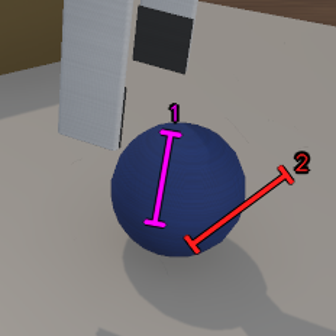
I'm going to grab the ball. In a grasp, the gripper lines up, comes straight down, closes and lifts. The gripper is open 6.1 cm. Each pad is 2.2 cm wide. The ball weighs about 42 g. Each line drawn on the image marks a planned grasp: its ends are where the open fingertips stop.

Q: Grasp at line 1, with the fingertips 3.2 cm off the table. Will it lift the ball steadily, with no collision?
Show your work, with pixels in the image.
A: Open fingertips: [154, 223] and [170, 133]
Way in: clear.
The fingers overlap it by 1.9 cm from their tips.
Width at the pads: 4.8 cm
Once gripped, the pads press on it about 10° from head-on.
Weight: about 42 g
Center of mass: [177, 190], 0.6 cm horizontally from the middle of where it's gripped
The pads can hold that.
Answer: Yes.
